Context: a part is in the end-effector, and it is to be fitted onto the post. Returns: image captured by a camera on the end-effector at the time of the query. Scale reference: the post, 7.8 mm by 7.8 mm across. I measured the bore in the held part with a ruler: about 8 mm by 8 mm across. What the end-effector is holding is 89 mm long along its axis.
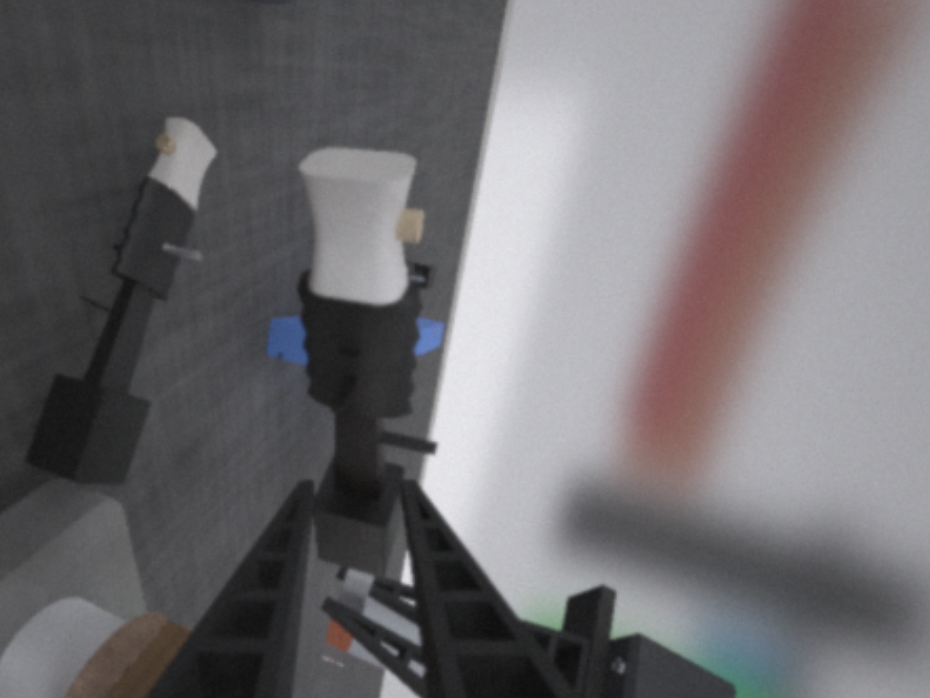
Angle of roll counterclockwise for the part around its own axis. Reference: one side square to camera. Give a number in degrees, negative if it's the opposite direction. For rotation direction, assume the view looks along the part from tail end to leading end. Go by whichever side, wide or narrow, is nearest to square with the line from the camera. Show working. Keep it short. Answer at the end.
Across its leading end, its midline runs from x=327, y=530 to x=392, y=548
Square to the camera, that would run from x=326, y=539 to x=393, y=539
So it's rolled about 17° clockwise
Final answer: -17

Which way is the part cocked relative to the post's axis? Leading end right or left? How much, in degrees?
8 deg right

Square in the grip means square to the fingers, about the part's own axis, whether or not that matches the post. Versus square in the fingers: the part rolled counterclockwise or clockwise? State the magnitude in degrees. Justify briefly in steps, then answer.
Across its leading end, its midline runs from x=327, y=530 to x=392, y=548
Square in the fingers, that would run from x=326, y=539 to x=393, y=539
So it's rolled about 18° clockwise
Final answer: 18 deg clockwise

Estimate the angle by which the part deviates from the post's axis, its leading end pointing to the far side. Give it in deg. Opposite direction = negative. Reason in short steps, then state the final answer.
Leading end at x=359, y=539
50 mm back along its center line: x=358, y=394
If it were straight, that would be at x=389, y=427
The difference has a component of 26.5 px to the far side
At about 4.63 px/mm, that's 26.5 / 4.63 = 5.7 mm
Its tail end leans asin(5.7 / 50) = 7° that way, so its leading end points to the near side
Final answer: -7
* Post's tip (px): x=358, y=581
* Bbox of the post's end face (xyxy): [341, 564, 374, 599]
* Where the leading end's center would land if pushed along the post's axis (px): x=349, y=578
